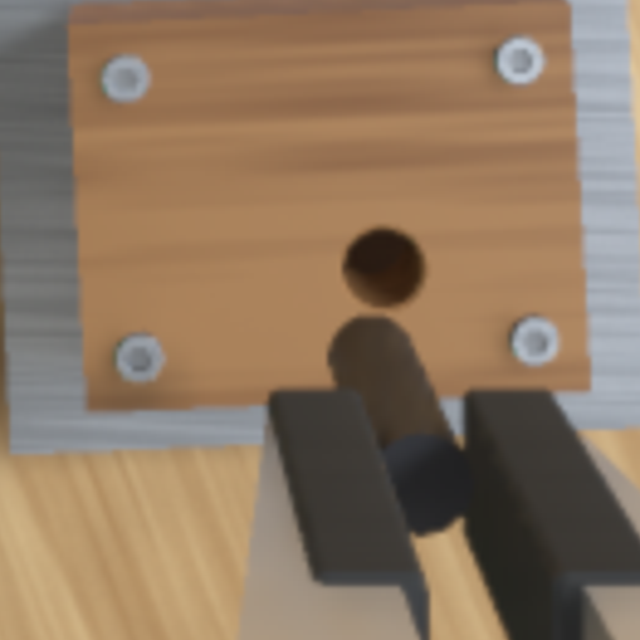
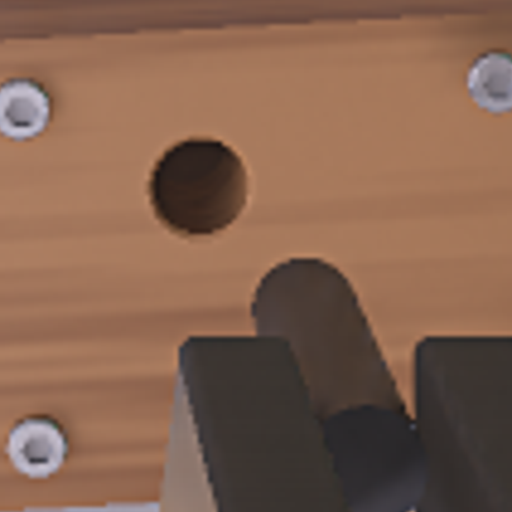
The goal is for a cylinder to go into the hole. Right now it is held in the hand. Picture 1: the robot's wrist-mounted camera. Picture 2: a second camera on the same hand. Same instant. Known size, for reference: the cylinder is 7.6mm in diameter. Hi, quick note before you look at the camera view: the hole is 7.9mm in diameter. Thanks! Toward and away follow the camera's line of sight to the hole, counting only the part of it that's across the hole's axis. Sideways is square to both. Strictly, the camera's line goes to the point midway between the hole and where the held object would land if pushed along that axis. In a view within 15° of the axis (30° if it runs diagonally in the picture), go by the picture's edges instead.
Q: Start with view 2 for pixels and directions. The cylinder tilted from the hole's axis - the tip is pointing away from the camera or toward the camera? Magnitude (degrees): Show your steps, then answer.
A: If it were straight, the cylinder would be seen about 20° from end-on
It's seen about 18° from end-on
Its rear end leans 20 - 18 = 2° toward the camera, so its tip points away from the camera
Final answer: away, 2 degrees
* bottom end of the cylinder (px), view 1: (371, 357)
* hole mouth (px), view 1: (382, 269)
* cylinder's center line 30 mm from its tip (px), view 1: (418, 478)
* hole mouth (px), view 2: (201, 187)
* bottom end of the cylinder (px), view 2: (304, 310)
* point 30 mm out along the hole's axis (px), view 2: (245, 309)
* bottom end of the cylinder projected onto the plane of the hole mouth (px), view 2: (250, 183)
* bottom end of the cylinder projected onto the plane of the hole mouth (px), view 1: (341, 272)
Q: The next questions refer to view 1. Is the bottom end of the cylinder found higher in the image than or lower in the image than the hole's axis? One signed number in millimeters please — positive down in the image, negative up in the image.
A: 0.3
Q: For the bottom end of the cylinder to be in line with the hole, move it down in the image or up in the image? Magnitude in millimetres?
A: up, 0.3 mm
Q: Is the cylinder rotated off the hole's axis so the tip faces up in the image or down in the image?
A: up
